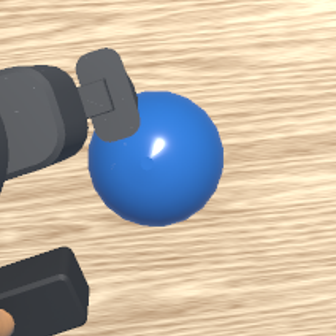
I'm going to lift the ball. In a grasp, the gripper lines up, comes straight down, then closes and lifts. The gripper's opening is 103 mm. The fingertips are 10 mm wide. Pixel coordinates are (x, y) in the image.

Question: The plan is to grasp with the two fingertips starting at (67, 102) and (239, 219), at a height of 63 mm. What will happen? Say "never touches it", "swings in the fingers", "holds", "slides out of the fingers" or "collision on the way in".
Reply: slides out of the fingers
